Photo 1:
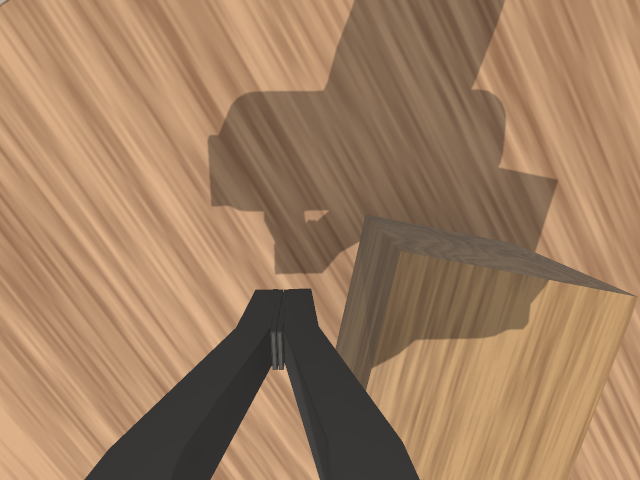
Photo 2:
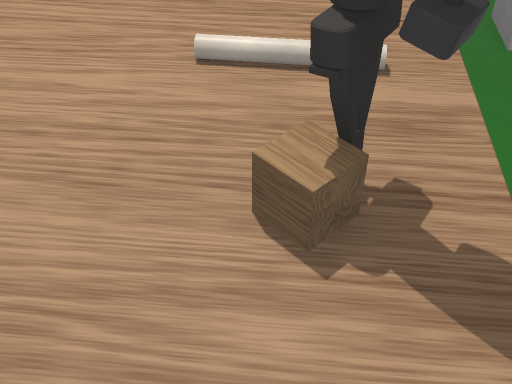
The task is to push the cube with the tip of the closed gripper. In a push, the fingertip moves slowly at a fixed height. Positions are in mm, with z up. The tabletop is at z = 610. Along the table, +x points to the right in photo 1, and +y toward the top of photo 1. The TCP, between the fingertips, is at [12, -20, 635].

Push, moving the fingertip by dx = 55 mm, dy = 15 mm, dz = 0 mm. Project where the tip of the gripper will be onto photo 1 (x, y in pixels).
[446, 261]

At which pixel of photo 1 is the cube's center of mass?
[447, 333]

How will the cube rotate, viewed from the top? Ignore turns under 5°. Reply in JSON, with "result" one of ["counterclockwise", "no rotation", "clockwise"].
{"result": "clockwise"}
